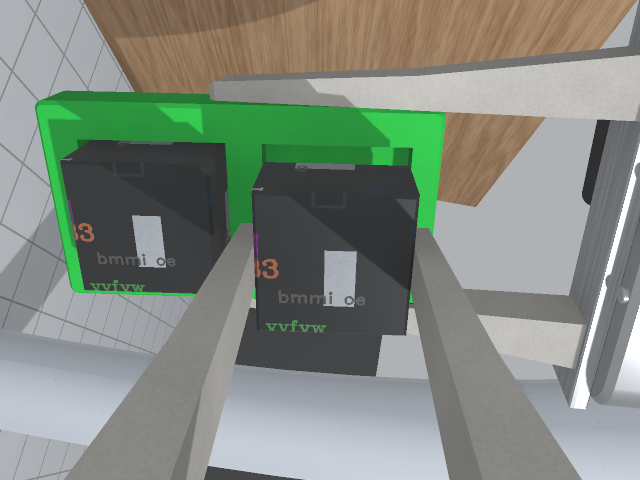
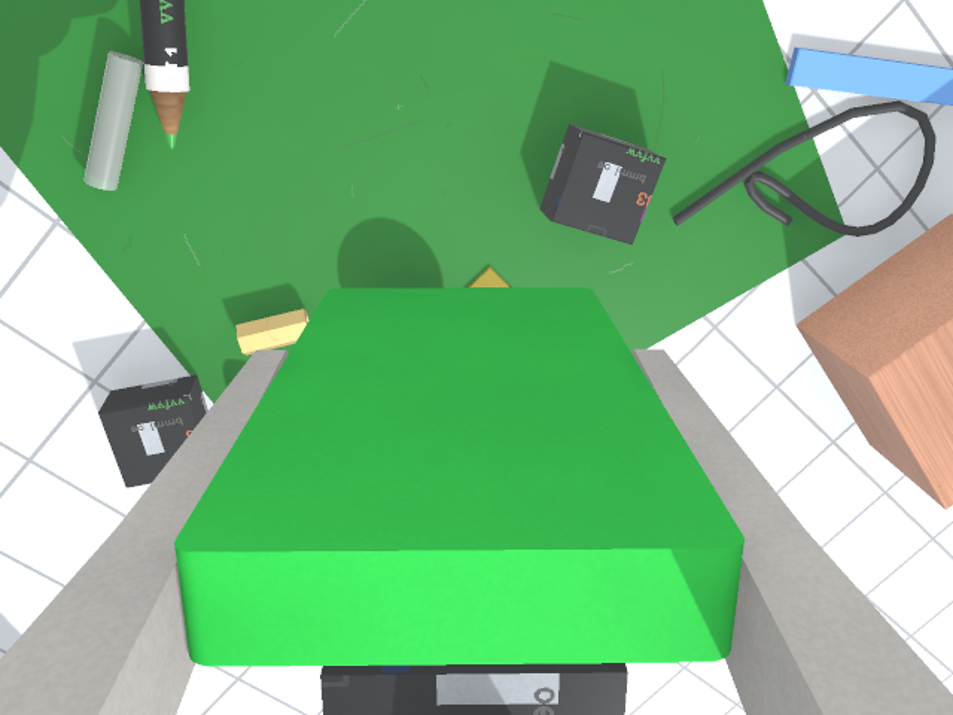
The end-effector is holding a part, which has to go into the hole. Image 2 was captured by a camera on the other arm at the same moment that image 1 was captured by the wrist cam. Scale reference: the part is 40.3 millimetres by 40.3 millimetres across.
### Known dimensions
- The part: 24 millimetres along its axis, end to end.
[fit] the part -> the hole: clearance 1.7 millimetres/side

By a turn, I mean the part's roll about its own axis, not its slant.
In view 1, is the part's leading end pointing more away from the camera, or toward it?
away
